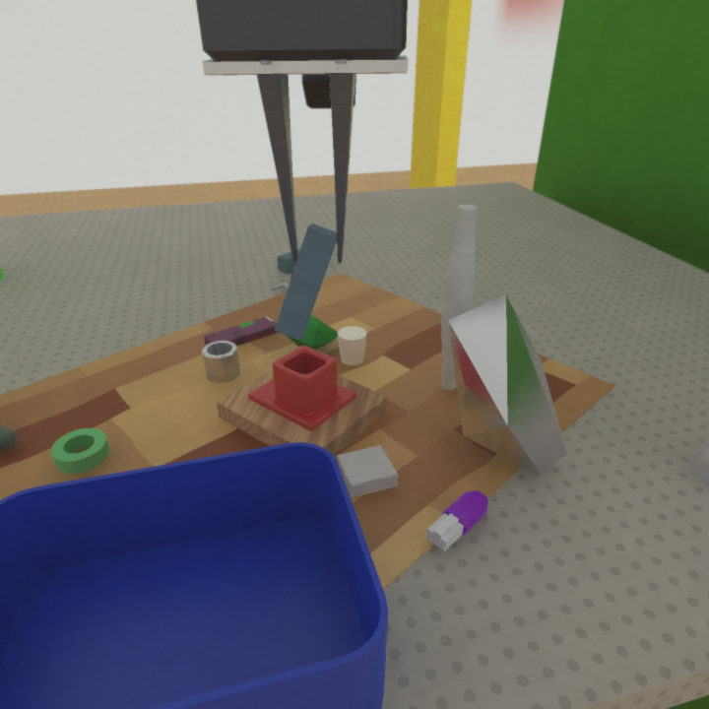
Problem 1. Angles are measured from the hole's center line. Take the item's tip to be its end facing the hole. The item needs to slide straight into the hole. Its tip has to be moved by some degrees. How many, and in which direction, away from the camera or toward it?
5 degrees, away from the camera.
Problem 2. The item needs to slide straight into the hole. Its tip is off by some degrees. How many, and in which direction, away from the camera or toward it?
5 degrees, toward the camera.
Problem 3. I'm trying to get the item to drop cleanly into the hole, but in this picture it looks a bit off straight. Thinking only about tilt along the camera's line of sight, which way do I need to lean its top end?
Toward the camera
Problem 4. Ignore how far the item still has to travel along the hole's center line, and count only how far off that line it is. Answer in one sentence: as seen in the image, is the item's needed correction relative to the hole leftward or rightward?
Its needed correction is rightward.
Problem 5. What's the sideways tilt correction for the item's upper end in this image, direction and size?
Left, 21°
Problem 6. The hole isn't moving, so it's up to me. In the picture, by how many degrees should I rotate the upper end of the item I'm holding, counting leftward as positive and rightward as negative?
21°
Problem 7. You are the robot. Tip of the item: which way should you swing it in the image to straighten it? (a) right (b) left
a
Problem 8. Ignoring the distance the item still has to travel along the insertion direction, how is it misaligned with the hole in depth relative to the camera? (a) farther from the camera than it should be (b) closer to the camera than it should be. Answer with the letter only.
b
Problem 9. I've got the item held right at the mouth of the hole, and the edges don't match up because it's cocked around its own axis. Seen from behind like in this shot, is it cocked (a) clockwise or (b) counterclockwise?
b
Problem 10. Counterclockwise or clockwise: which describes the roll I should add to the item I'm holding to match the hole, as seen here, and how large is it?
Clockwise, 34°.
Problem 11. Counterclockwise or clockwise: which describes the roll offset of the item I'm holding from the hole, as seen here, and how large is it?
Counterclockwise, 34°.
